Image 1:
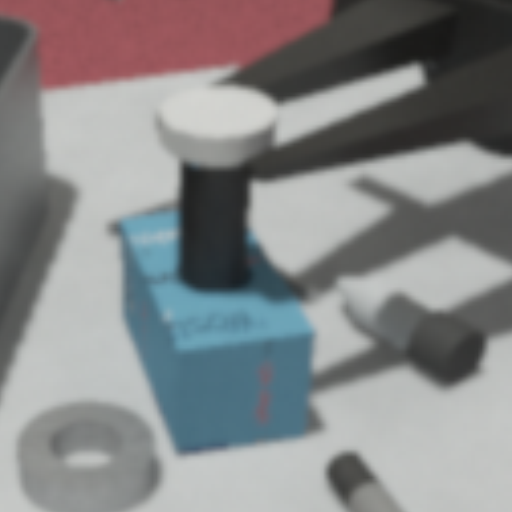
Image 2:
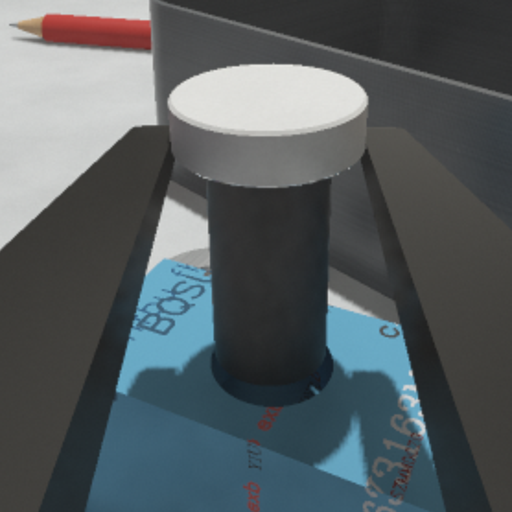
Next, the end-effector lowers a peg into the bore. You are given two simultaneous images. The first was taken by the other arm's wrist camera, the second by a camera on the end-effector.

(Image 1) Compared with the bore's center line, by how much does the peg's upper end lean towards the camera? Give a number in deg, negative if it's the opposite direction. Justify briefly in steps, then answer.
If it were straight, the peg would be seen about 60° from end-on
It's seen about 59° from end-on
Its upper end leans 60 - 59 = 1° towards the camera, so its leading end points away from the camera
Answer: +1
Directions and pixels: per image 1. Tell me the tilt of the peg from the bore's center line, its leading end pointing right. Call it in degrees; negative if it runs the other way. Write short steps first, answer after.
Leading end at (210, 272)
30 mm back along its center line: (215, 169)
If it were straight, that would be at (214, 168)
The difference has a component of 1.1 px right
At about 3.99 px/mm, that's 1.1 / 3.99 = 0.3 mm
Its upper end leans asin(0.3 / 30) = 1° that way, so its leading end points left
Answer: -1
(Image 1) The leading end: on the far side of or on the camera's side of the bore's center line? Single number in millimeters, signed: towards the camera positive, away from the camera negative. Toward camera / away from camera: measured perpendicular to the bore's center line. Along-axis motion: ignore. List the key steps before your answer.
Image 1: leading end at (210, 272), bore at (215, 274)
Image 2: leading end at (270, 345), bore at (271, 360)
Let g be the gap along the axis, d the offset away from image 1's camera, and s the offset to the right in image 1
s ≈ -1.2 mm
In image 1 it looks 0.6 mm out along the axis: 0.86 g + 0.51 d = 0.6
In image 2 it looks 2.4 mm out along the axis: 0.75 g - 0.43 d - 0.51 s = 2.4
Solving: g = 1.6 mm, d = -1.4 mm
Answer: +1.4
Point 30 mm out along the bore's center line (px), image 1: (219, 171)
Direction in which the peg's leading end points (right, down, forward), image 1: [0.04, 0.76, 0.65]
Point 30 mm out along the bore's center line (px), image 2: (273, 204)
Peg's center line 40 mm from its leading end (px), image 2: (267, 129)
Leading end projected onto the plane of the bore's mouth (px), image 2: (270, 353)
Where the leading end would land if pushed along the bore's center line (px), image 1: (210, 277)
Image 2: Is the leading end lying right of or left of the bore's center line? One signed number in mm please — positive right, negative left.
-0.3
